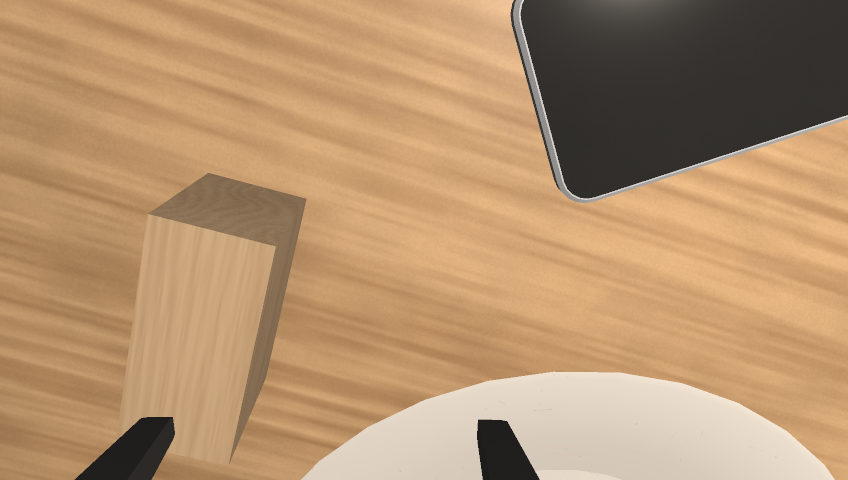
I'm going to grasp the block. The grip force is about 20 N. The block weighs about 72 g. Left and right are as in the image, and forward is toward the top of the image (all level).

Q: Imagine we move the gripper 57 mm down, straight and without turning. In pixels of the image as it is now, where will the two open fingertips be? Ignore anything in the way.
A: (245, 308) and (458, 311)

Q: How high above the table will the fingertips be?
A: 33 mm

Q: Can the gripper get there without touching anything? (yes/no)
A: no
